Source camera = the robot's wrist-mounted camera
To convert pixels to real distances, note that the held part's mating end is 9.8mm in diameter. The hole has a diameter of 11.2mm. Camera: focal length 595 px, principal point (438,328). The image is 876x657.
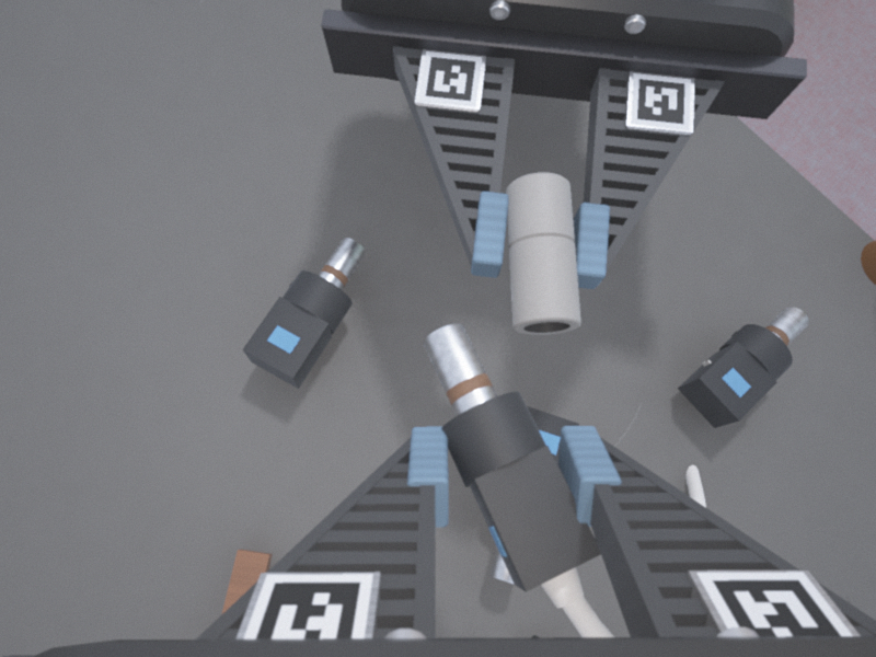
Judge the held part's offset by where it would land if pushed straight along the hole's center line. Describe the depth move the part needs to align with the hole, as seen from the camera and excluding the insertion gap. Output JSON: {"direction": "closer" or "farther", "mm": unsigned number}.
{"direction": "farther", "mm": 14.0}
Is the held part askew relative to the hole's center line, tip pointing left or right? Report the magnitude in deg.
Left, 24 degrees
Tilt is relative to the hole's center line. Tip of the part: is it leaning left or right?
Left.
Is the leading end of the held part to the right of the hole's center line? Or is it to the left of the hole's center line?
Left
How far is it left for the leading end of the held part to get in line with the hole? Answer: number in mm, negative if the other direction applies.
-24.0
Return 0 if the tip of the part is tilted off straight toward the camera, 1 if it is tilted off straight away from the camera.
1
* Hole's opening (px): (546,327)
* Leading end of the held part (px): (442,334)
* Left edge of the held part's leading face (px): (423,343)
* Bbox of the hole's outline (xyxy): [523, 321, 570, 332]
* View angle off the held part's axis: 73 degrees
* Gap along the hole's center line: 3.7 mm
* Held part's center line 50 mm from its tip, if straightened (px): (448,575)
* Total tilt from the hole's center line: 24 degrees
